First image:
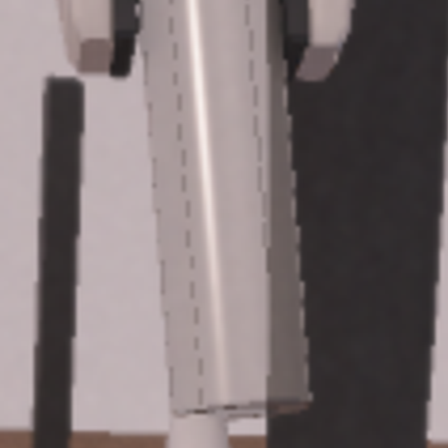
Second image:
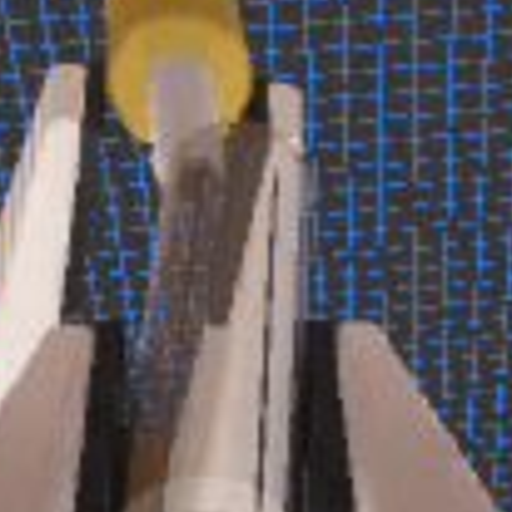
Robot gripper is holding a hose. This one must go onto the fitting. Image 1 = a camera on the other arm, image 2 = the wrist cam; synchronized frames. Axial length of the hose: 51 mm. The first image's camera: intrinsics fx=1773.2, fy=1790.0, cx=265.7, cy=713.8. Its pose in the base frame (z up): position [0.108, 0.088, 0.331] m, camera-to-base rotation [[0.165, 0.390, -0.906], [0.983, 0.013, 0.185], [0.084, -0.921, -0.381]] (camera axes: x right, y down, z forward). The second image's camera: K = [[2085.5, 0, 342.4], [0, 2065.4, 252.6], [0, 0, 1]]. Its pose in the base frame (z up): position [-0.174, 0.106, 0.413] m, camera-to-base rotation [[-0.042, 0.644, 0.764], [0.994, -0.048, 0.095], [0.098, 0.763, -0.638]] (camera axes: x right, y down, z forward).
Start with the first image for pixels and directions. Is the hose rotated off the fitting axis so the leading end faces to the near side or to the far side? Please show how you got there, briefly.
Leading end at (241, 412)
30 mm back along its center line: (213, 60)
If it were straight, that would be at (240, 77)
The difference has a component of 21.9 px to the near side
At about 5.09 px/mm, that's 21.9 / 5.09 = 4.3 mm
Its tail end leans asin(4.3 / 30) = 8° that way, so its leading end points to the far side
Answer: Far side

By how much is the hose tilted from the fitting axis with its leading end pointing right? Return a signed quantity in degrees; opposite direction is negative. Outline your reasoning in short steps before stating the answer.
Leading end at (241, 412)
30 mm back along its center line: (213, 60)
If it were straight, that would be at (240, 77)
The difference has a component of 27.3 px left
At about 11.39 px/mm, that's 27.3 / 11.39 = 2.4 mm
Its tail end leans asin(2.4 / 30) = 5° that way, so its leading end points right
Answer: +5

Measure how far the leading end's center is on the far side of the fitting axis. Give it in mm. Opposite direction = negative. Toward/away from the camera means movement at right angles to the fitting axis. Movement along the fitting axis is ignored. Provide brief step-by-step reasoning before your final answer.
The first image: leading end at (241, 412), fitting at (198, 421)
The second image: leading end at (237, 182), fitting at (191, 184)
Let g be the gap along the axis, d the offset away from the first image's camera, and s the offset to the right in the first image
s ≈ 3.7 mm
In the first image it looks 0.8 mm out along the axis: 0.97 g - 0.24 d = 0.8
In the second image it looks 0.3 mm out along the axis: 0.35 g - 0.91 d + 0.21 s = 0.3
Solving: g = 1.1 mm, d = 0.9 mm
Answer: +0.9

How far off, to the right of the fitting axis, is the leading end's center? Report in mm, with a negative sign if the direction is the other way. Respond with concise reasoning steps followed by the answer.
Leading end at (241, 412), fitting at (198, 421)
Gap along the axis ≈ 1.1 mm
Pushed straight on, it lands at (241, 424)
Its miss has a component of 42.9 px right
Scale that way ≈ 11.46 px/mm
Offset = 42.9 / 11.46 = 3.7 mm
Answer: +3.7

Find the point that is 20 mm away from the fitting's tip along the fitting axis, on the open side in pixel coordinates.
(198, 196)

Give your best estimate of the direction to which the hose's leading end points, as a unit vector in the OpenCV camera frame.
[0.08, 0.99, 0.06]

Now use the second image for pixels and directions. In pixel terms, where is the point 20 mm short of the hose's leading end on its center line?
(227, 304)

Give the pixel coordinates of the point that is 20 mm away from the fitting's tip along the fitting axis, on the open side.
(201, 274)

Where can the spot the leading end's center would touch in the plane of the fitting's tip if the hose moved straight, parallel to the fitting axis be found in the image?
(236, 178)

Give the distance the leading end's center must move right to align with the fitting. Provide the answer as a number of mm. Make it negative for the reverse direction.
-3.9

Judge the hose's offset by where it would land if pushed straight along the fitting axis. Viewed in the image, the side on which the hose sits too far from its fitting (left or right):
Right

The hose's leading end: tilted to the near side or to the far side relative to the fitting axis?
Near side

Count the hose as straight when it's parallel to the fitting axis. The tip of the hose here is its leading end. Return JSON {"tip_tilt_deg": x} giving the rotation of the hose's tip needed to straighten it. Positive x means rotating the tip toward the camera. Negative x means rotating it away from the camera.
{"tip_tilt_deg": -7}
